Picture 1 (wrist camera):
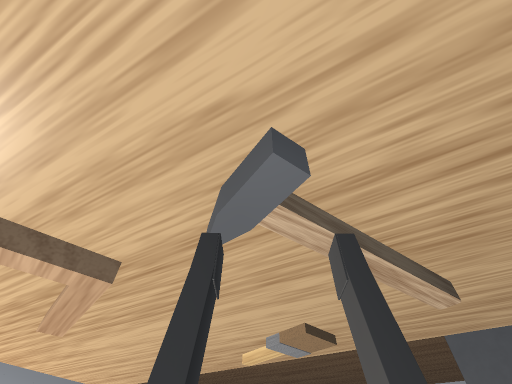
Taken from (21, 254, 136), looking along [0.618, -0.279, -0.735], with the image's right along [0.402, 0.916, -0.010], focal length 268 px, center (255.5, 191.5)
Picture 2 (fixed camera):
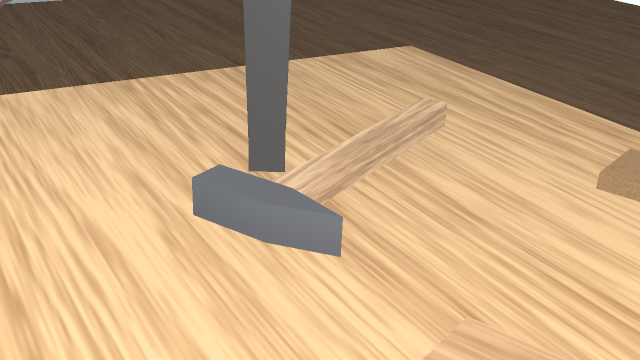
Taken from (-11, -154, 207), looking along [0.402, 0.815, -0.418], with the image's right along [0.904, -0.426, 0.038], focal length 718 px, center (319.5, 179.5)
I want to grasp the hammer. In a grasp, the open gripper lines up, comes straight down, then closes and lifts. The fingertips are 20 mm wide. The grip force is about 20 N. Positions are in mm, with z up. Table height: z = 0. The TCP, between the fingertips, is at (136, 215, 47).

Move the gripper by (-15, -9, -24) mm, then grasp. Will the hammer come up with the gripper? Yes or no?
Yes
